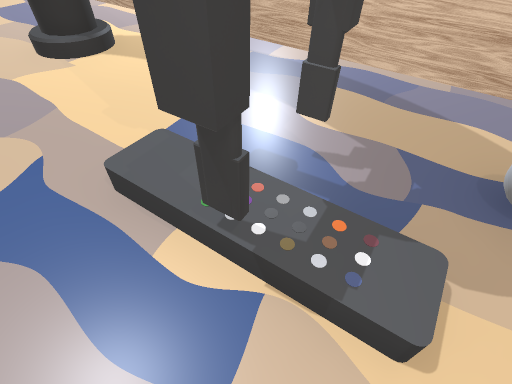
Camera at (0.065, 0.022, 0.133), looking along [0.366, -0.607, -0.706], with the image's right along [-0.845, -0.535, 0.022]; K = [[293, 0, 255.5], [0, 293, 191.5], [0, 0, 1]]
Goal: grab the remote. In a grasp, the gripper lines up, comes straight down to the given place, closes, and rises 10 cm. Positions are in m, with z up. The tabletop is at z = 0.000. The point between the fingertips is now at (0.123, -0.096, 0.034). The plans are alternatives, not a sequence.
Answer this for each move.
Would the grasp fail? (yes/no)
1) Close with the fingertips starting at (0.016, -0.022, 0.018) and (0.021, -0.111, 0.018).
yes
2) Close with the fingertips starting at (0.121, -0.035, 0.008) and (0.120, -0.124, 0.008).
no
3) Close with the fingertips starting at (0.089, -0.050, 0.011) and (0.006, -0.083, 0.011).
yes
